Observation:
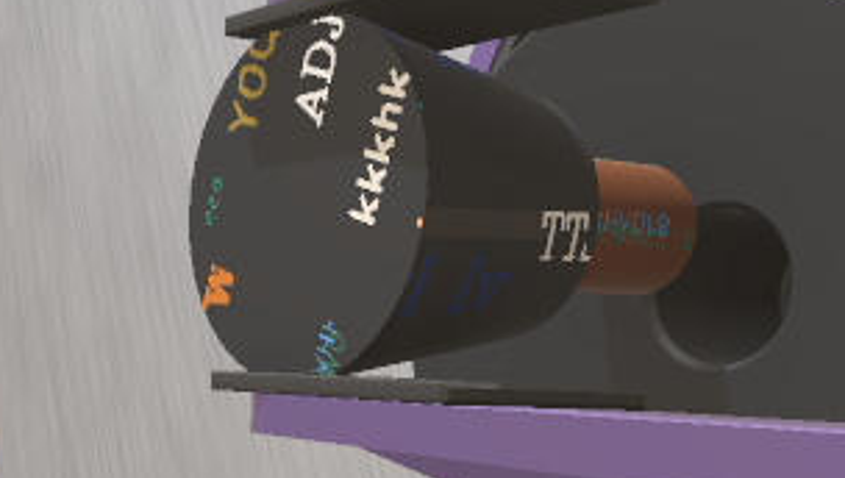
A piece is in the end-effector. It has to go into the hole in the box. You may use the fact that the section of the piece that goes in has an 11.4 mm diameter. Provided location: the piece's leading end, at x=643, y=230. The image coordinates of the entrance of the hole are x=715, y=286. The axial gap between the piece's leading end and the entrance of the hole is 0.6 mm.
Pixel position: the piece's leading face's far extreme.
x=593, y=227

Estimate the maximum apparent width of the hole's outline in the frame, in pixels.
157 px

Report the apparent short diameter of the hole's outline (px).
135 px

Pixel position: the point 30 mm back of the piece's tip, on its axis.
x=366, y=205

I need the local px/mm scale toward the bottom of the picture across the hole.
12.1

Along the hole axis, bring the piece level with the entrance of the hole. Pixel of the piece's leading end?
x=647, y=231

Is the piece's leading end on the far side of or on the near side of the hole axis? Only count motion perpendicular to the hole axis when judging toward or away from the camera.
far side

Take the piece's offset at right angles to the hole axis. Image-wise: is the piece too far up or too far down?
Too far up

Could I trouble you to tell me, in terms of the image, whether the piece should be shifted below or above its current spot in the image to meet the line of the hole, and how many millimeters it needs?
Below, 4.2 mm

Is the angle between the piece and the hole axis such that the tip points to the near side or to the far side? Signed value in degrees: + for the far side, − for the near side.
0.0
